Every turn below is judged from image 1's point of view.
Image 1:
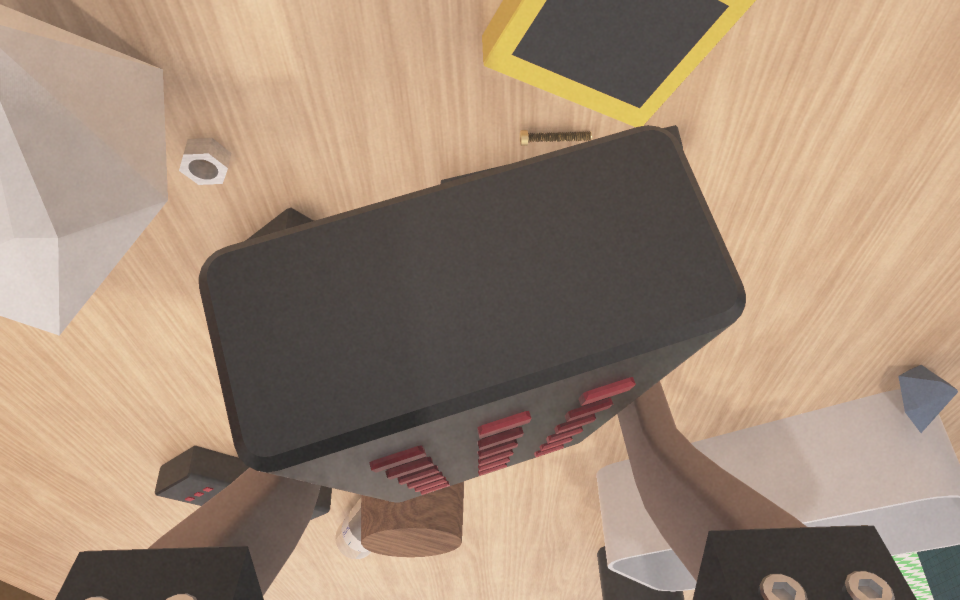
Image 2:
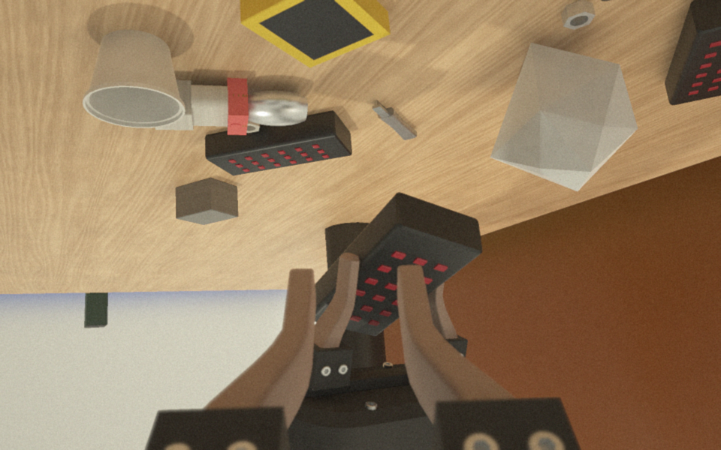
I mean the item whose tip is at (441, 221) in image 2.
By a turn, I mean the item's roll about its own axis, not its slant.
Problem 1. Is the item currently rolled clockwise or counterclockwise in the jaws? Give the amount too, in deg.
counterclockwise, 16.0°
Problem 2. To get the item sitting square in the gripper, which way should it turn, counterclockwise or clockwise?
clockwise
